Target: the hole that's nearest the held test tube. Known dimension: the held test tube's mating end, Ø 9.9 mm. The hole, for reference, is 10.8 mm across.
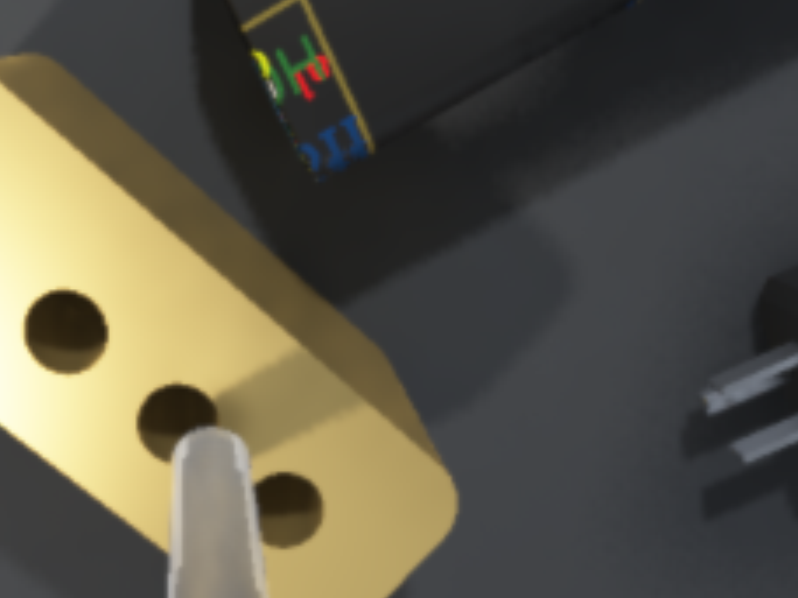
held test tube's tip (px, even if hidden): [210, 462]
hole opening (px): [178, 424]
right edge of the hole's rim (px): [219, 426]
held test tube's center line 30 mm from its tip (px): [216, 561]
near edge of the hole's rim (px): [179, 383]
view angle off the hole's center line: 16 degrees
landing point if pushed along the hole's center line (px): [210, 442]
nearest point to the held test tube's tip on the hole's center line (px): [176, 443]

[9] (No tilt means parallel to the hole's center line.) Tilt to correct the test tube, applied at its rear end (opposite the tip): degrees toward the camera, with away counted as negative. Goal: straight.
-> 2°

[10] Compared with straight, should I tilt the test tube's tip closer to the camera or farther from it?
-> Farther from the camera.

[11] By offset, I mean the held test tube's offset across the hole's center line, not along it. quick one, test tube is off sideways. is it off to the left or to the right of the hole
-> to the right

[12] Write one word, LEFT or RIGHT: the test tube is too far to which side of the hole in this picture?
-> RIGHT

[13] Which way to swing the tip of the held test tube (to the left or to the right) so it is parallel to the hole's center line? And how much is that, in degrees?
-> right, 1 degree

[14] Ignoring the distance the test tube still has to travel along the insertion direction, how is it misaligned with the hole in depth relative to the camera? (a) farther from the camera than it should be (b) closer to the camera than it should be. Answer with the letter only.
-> a

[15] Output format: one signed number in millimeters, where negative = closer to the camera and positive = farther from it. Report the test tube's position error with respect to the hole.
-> 2.2
